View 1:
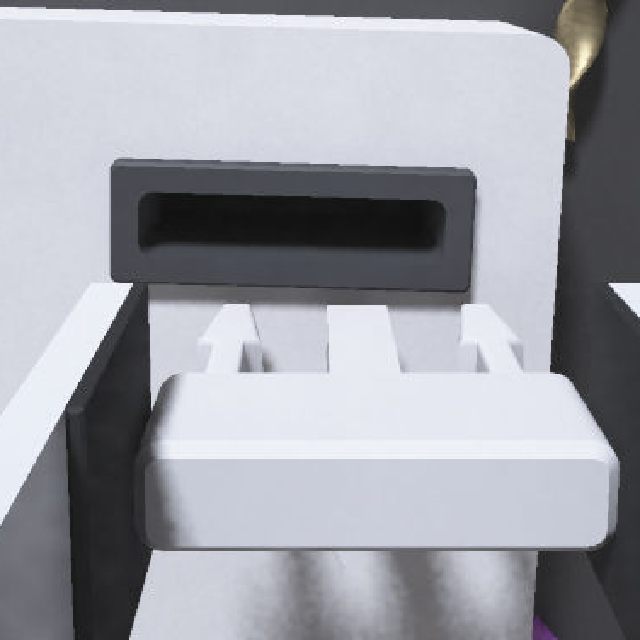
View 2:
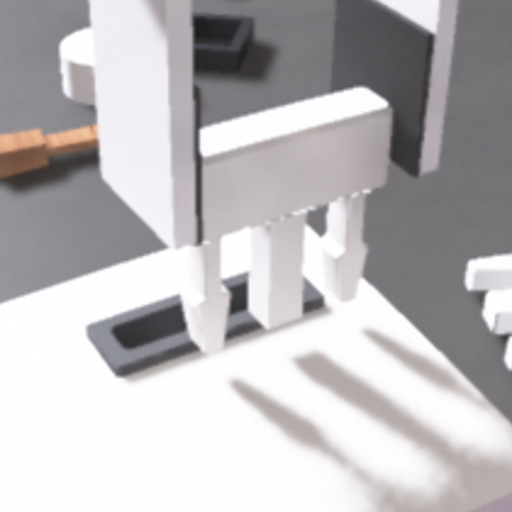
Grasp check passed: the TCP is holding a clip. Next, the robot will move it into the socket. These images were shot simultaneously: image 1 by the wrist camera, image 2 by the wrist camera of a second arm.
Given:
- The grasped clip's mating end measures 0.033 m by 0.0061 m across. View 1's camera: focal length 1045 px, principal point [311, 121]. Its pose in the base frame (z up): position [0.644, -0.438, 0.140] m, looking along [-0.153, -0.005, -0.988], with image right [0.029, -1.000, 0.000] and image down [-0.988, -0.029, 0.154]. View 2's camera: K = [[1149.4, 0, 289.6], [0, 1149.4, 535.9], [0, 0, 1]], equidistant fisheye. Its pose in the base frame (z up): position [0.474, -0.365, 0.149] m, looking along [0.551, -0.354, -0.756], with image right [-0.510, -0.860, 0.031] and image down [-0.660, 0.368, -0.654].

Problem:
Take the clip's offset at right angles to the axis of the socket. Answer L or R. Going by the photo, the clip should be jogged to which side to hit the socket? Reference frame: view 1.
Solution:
L

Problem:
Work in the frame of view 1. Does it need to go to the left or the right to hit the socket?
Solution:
left

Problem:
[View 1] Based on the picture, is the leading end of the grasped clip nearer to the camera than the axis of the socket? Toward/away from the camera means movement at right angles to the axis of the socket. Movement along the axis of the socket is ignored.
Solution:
No

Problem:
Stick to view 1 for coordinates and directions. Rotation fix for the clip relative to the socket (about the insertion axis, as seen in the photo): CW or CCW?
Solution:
CW

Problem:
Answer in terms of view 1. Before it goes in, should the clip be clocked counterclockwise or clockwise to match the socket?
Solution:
clockwise
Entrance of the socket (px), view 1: [291, 228]
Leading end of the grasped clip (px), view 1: [356, 330]
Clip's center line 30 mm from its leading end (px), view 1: [371, 458]
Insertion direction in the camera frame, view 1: [0.00, -0.15, 0.99]
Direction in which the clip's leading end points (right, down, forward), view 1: [0.00, -0.15, 0.99]
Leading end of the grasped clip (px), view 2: [275, 316]
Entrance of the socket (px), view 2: [206, 308]
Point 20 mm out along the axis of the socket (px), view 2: [204, 212]
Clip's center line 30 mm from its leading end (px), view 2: [279, 162]
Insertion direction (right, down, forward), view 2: [-0.03, 0.65, 0.76]
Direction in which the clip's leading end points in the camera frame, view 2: [-0.03, 0.65, 0.76]
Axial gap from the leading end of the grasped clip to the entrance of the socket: 0.28 cm
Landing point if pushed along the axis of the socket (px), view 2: [274, 329]
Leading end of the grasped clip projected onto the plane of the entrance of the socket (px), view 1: [355, 321]
